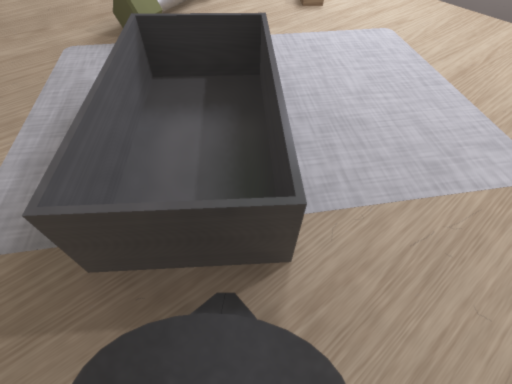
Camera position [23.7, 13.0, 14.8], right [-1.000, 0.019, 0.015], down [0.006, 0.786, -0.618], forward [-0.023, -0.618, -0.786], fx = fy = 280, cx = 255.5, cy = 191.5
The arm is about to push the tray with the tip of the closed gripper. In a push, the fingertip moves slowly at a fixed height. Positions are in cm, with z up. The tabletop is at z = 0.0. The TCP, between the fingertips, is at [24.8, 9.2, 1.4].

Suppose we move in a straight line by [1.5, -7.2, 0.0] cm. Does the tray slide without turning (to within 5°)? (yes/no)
yes
